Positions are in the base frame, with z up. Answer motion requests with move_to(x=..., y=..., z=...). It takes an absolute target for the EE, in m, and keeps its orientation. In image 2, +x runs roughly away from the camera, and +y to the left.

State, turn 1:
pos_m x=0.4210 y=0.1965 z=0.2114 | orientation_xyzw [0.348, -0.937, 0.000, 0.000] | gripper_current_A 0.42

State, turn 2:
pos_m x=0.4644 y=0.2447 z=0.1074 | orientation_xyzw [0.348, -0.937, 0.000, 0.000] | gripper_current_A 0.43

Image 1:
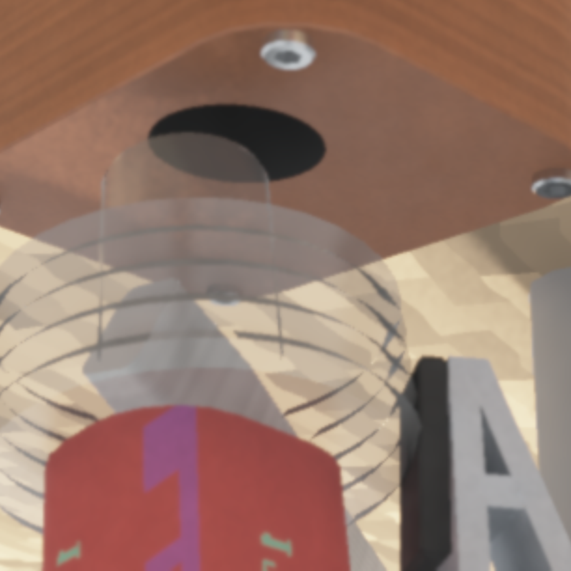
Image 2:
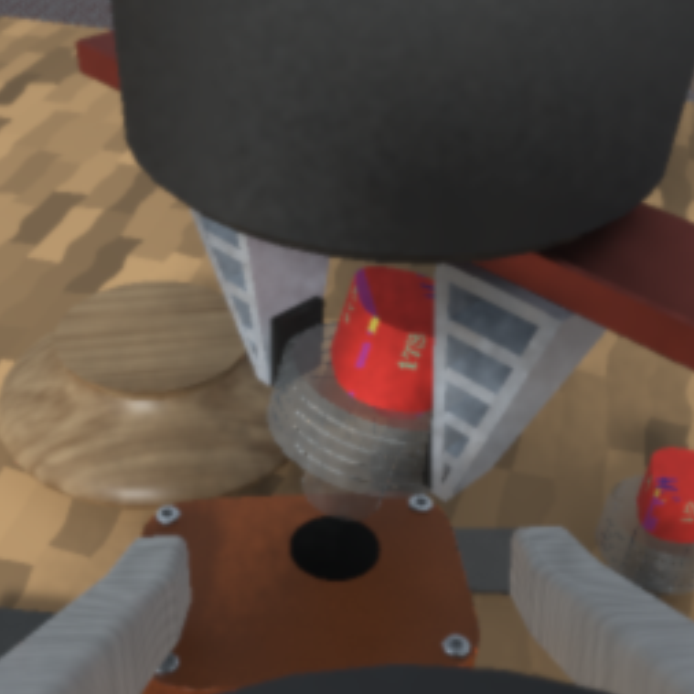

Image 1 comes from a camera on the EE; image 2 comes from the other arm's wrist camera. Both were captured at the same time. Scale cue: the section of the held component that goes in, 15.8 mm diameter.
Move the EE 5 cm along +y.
move_to(x=0.4644, y=0.2947, z=0.1074)
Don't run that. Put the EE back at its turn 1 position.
move_to(x=0.4210, y=0.1965, z=0.2114)
